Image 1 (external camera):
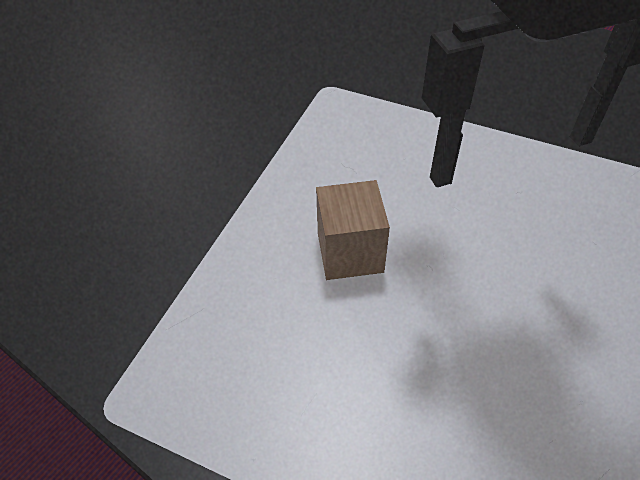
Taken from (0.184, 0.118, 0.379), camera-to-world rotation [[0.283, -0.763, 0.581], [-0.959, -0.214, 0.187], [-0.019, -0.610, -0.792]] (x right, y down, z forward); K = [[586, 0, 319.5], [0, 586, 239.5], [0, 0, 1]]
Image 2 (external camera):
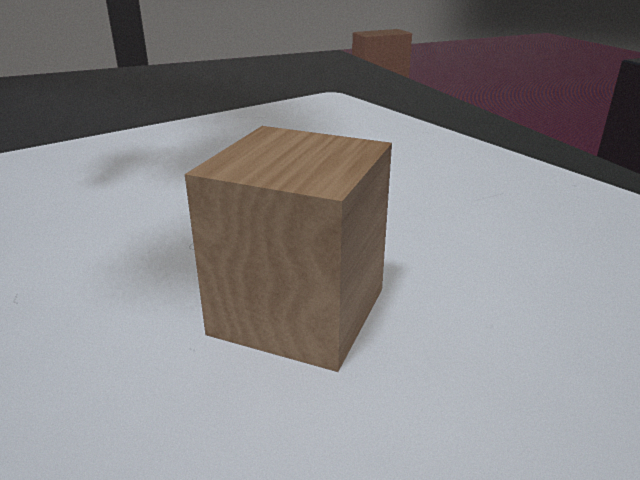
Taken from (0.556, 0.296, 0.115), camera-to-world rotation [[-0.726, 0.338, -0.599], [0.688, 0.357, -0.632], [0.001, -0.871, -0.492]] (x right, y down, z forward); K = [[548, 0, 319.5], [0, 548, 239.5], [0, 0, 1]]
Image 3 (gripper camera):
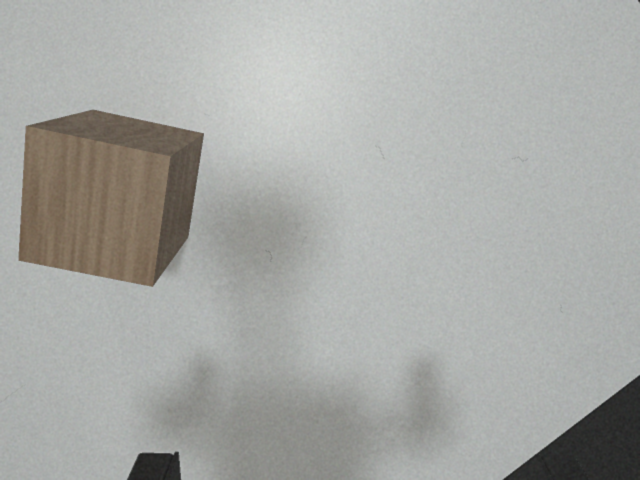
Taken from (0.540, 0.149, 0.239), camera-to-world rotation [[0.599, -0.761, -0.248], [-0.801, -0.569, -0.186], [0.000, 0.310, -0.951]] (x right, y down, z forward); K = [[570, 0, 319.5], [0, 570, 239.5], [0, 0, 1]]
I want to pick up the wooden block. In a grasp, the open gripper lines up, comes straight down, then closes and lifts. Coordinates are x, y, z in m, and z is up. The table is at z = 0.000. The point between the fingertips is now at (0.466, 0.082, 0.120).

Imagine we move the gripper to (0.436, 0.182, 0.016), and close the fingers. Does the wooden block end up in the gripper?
Yes
